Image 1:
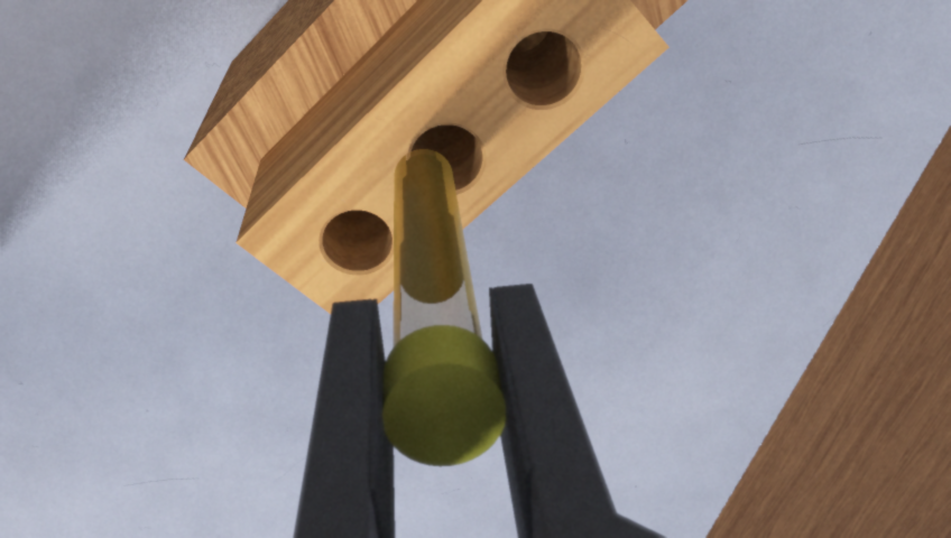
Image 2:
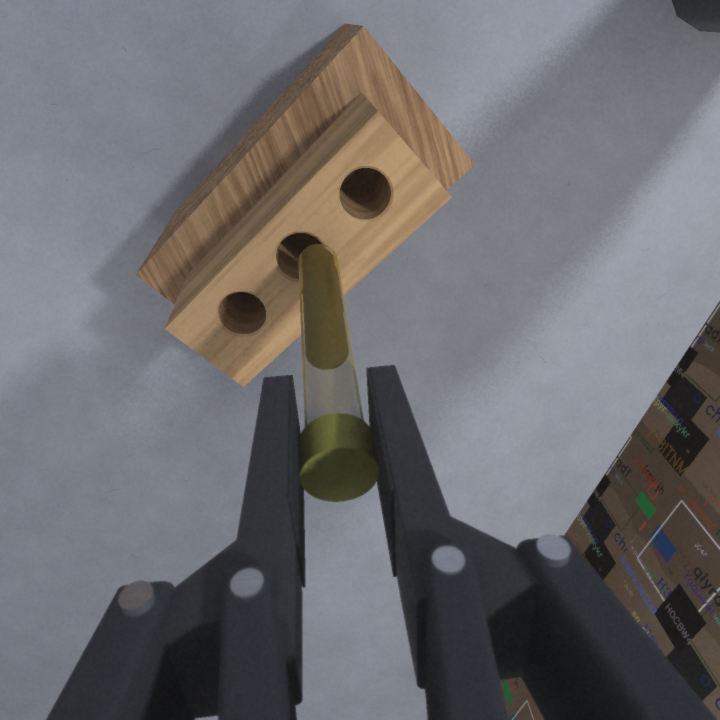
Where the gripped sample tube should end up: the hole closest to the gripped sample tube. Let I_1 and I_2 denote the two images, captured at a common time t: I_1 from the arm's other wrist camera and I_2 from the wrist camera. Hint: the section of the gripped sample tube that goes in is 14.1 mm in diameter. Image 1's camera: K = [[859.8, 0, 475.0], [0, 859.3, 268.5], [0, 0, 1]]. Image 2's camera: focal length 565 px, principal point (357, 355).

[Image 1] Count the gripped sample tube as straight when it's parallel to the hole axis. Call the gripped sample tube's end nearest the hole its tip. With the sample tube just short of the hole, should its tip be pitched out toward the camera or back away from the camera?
Out toward the camera
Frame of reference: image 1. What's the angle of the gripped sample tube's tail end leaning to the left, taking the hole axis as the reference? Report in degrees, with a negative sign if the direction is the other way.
0
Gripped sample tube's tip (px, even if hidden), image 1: (423, 175)
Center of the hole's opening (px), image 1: (446, 160)
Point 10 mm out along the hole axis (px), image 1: (449, 177)
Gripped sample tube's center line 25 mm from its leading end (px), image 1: (426, 214)
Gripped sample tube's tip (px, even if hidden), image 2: (318, 260)
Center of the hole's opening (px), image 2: (301, 257)
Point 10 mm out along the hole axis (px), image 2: (301, 267)
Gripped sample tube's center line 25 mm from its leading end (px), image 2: (321, 296)
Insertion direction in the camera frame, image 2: [-0.09, -0.51, 0.85]
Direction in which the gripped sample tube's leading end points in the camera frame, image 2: [-0.10, -0.59, 0.80]
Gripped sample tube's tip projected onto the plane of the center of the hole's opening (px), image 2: (317, 254)
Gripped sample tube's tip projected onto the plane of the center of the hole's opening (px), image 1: (422, 164)
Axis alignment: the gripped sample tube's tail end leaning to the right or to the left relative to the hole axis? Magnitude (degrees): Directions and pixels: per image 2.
0 deg
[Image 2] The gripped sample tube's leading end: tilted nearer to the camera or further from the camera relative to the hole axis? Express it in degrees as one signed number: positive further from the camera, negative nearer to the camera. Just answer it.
-6
